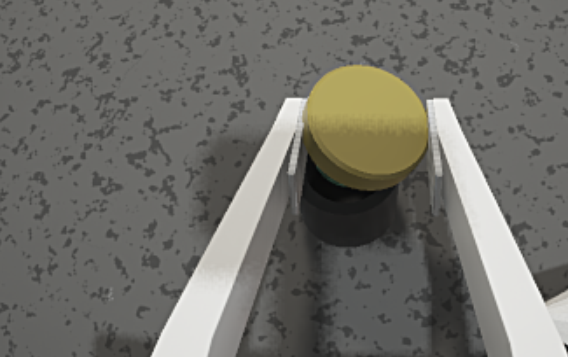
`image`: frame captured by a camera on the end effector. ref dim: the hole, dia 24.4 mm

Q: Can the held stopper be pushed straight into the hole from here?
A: Not yet. Tilt the held stopper's rear end 19.1° left and 3.4° to the far side, pivoting on its leading end. Then push it straight in.
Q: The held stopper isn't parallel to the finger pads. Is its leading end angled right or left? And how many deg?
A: Left, 19.3°
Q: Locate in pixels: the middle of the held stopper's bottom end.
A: x=344, y=157
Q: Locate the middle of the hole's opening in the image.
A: x=345, y=165
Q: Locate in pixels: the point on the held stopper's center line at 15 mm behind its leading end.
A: x=361, y=133
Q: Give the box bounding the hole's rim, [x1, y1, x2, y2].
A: [304, 129, 387, 202]
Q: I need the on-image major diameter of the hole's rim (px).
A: 83 px
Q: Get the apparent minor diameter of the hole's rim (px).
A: 73 px
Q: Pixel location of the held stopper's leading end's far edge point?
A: x=343, y=128
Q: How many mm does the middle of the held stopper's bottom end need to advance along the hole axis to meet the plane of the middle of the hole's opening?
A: 4.9 mm
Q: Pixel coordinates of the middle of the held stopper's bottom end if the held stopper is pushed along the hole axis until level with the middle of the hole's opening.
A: x=345, y=165
